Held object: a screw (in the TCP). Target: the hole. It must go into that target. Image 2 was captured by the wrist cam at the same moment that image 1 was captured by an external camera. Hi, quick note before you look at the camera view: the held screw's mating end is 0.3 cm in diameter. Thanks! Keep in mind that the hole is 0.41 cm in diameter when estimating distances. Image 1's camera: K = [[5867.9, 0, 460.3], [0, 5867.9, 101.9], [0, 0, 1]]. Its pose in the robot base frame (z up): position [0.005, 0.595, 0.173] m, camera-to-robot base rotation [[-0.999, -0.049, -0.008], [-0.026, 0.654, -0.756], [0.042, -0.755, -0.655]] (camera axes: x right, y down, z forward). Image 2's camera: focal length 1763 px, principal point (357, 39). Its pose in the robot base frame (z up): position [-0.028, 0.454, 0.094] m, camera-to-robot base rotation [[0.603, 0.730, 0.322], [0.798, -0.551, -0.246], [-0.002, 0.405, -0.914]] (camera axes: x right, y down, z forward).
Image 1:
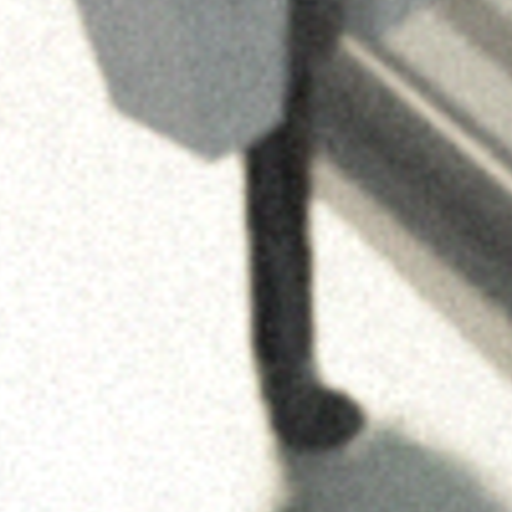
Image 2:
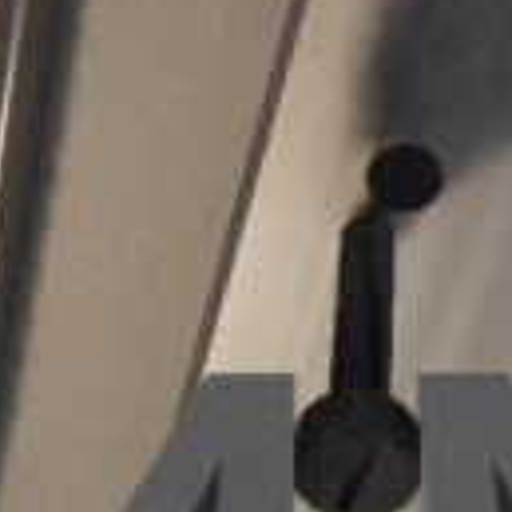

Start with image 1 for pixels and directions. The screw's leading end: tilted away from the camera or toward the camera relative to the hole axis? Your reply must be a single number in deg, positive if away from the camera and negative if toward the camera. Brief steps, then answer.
If it were straight, the screw would be seen about 47° from end-on
It's seen about 51° from end-on
Its rear end leans 51 - 47 = 4° away from the camera, so its leading end points toward the camera
So: -4
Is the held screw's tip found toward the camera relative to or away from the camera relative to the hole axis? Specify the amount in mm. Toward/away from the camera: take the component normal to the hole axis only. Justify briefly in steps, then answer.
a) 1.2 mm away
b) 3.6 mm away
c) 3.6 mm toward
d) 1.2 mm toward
Image 1: leading end at (283, 348), hole at (316, 416)
Image 2: leading end at (367, 236), hole at (404, 178)
Let g be the gap along the axis, d the offset away from image 1's camera, and s the offset to the right in image 1
s ≈ -1.4 mm
In image 1 it looks 2.7 mm out along the axis: 0.72 g + 0.69 d = 2.7
In image 2 it looks -2.1 mm across the axis (right is positive): -0.81 d - 0.58 s = -2.1
Solving: g = 0.3 mm, d = 3.6 mm
So: b
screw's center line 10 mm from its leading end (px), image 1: (275, 146)
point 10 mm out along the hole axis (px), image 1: (322, 228)
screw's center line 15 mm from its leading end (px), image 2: (358, 429)
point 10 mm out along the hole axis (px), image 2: (409, 280)
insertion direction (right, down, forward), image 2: [0.00, -0.40, 0.91]
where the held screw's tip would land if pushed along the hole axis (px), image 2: (367, 233)
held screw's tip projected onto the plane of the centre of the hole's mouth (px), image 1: (282, 353)
